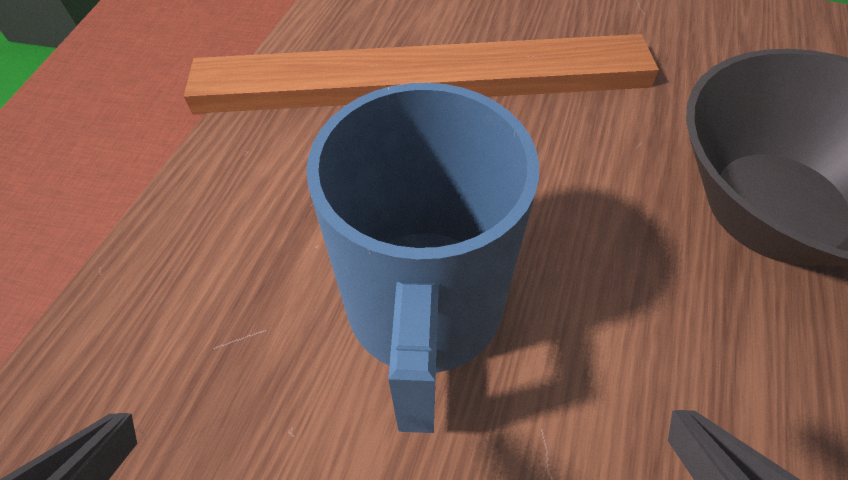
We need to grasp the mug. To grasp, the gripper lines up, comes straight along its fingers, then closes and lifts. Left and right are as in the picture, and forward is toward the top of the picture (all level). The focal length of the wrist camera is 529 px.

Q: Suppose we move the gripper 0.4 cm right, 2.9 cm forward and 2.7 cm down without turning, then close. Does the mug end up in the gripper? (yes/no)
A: yes

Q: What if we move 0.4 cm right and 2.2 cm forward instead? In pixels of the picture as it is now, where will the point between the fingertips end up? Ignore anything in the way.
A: (422, 325)

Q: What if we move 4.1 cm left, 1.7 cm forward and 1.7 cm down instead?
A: (238, 371)
